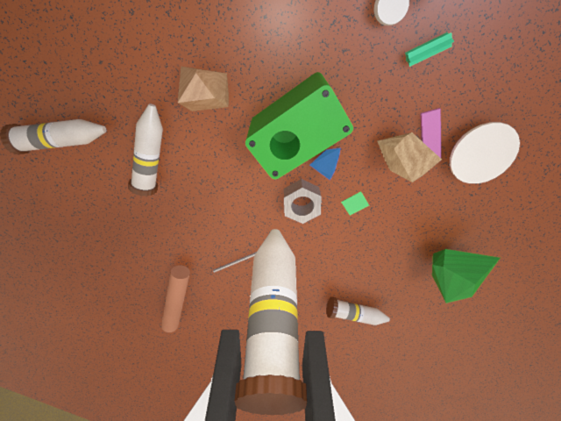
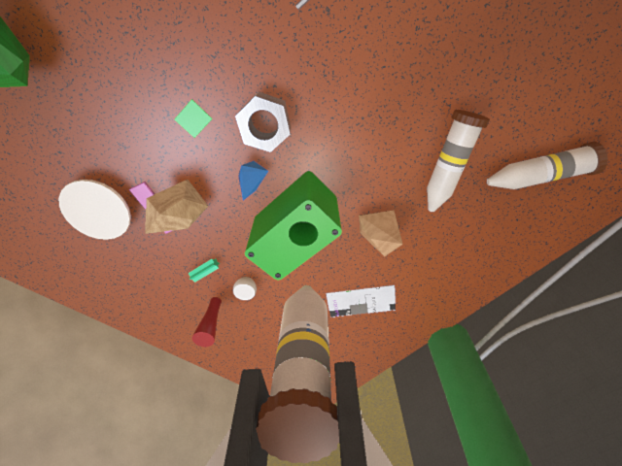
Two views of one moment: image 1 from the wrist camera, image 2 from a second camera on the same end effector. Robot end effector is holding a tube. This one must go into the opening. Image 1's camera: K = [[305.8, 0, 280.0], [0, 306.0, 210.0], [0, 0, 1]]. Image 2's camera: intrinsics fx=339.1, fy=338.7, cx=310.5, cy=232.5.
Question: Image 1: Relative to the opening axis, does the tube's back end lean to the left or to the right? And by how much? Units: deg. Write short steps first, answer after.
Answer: Tip at [275, 232]
50 mm back along its center line: [273, 310]
If it were straight, that would be at [273, 299]
The difference has a component of 0.9 px to the left
At about 2.17 px/mm, that's 0.9 / 2.17 = 0.4 mm
Its back end leans asin(0.4 / 50) = 0° that way
Final answer: 0°
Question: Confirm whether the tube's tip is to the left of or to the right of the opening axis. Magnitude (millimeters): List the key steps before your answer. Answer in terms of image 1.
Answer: Tip at [275, 232], opening at [284, 145]
Gap along the axis ≈ 89.1 mm
Pushed straight in, it lands at [276, 168]
Its miss has a component of 8.3 px to the left
Scale that way ≈ 1.22 px/mm
Offset = 8.3 / 1.22 = 6.8 mm
Final answer: left, 6.8 mm
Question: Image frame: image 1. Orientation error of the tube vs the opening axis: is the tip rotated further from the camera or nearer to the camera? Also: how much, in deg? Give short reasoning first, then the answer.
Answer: Tip at [275, 232]
50 mm back along its center line: [273, 310]
If it were straight, that would be at [273, 299]
The difference has a component of 13.1 px further from the camera
At about 1.46 px/mm, that's 13.1 / 1.46 = 9.0 mm
Its back end leans asin(9.0 / 50) = 10° that way, so its tip points nearer to the camera
Final answer: nearer, 10°
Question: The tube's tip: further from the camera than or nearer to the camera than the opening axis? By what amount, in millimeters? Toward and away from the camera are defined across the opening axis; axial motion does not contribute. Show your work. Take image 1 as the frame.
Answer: Image 1: tip at [275, 232], opening at [284, 145]
Image 2: tip at [306, 289], opening at [303, 234]
Let g be the gap along the axis, d the offset away from image 1's camera, and s the offset to the right in image 1
s ≈ -6.8 mm
In image 1 it looks 49.7 mm out along the axis: 0.36 g + 0.93 d + 0.04 s = 49.7
In image 2 it looks 31.4 mm out along the axis: 0.54 g - 0.82 d + 0.16 s = 31.4
Solving: g = 89.3 mm, d = 19.2 mm
Final answer: further, 19.2 mm
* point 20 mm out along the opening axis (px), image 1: [285, 155]
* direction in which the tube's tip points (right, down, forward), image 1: [0.01, -0.68, 0.73]
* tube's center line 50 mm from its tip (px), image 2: [303, 351]
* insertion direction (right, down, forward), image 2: [0.00, -0.54, 0.84]
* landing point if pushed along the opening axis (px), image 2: [307, 212]
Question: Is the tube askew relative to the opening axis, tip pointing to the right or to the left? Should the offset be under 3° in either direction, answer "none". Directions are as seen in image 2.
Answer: none
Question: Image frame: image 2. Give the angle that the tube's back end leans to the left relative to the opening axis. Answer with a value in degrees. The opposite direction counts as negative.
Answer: +1
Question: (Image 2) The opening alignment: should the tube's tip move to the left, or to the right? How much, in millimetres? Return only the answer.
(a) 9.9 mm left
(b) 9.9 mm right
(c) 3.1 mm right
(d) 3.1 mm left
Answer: d
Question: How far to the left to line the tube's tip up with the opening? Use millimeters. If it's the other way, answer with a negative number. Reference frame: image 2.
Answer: +3.1
